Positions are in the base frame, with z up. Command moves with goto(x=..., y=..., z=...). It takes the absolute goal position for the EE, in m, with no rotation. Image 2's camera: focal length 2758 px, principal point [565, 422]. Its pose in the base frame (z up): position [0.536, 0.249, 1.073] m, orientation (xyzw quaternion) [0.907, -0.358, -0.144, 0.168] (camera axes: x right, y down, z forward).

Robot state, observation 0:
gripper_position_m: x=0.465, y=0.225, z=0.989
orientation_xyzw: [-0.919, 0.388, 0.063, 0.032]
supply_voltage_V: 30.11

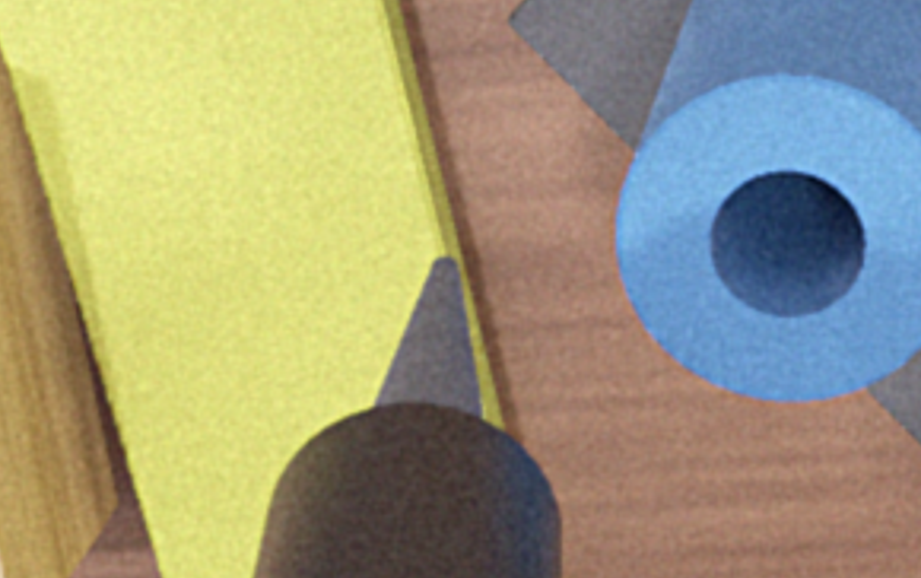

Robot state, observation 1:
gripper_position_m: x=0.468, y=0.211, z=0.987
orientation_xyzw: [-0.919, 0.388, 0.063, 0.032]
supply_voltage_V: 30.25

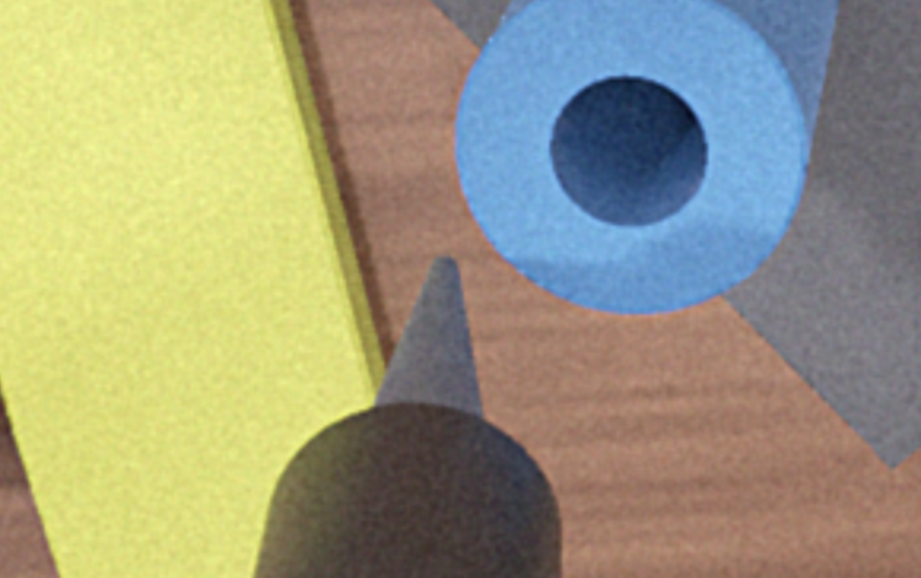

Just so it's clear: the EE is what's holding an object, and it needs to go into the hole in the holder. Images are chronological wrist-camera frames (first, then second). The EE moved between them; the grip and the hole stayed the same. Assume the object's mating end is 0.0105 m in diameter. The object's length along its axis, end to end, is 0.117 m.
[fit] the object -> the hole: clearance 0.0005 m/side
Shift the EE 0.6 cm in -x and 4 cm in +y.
goto(x=0.462, y=0.251, z=0.987)
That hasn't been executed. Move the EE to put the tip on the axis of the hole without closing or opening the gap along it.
goto(x=0.484, y=0.208, z=0.987)
